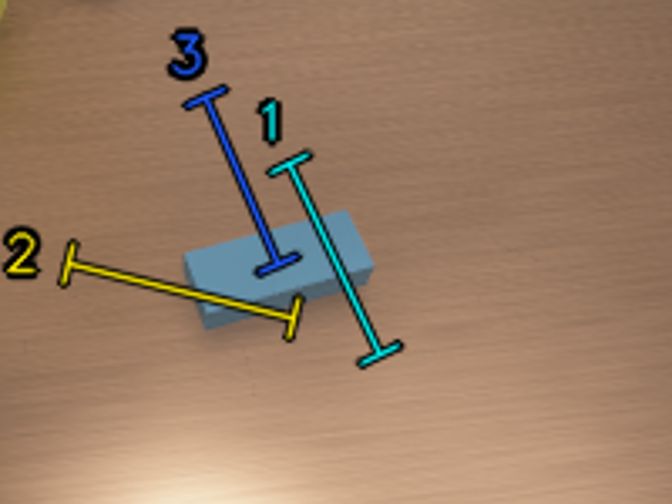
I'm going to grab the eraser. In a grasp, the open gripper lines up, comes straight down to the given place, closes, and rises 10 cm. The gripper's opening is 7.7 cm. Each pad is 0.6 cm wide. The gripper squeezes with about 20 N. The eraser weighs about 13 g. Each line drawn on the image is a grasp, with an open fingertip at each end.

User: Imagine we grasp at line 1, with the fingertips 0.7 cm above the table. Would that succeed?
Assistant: Yes.
